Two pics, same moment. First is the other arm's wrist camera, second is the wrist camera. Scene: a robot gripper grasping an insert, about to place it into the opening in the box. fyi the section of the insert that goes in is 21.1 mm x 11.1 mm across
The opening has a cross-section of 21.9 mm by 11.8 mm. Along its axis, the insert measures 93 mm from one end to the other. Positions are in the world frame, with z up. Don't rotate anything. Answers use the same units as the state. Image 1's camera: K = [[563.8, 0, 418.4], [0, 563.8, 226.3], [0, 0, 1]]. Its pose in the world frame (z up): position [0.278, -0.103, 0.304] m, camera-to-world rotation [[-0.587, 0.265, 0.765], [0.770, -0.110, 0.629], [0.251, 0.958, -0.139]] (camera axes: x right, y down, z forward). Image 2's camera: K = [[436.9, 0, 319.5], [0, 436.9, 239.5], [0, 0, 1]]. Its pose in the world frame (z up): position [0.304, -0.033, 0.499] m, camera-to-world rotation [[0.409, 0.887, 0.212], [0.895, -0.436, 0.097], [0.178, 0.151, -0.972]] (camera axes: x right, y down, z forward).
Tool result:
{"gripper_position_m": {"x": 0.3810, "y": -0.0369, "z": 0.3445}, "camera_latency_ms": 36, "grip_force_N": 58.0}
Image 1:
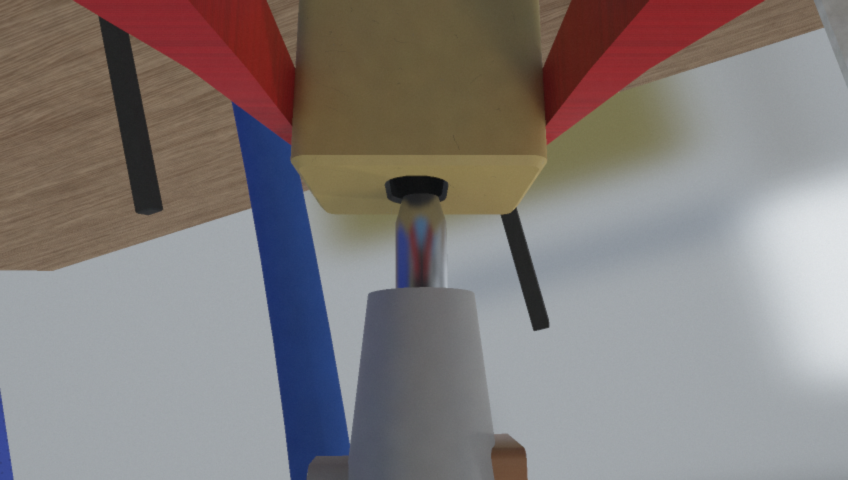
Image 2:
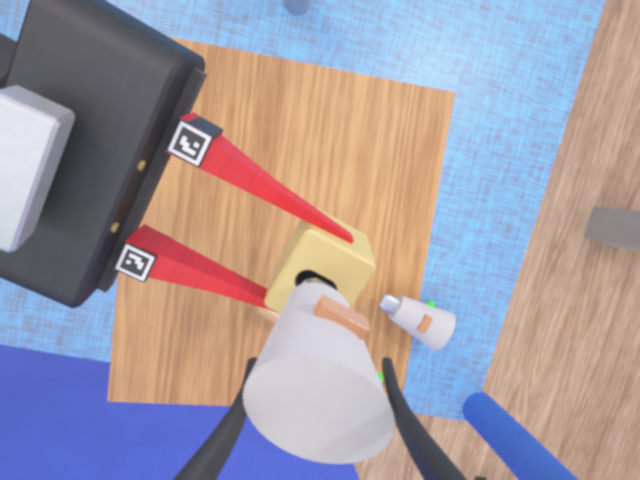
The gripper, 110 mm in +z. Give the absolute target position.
{"x": 0.3810, "y": -0.0369, "z": 0.4545}
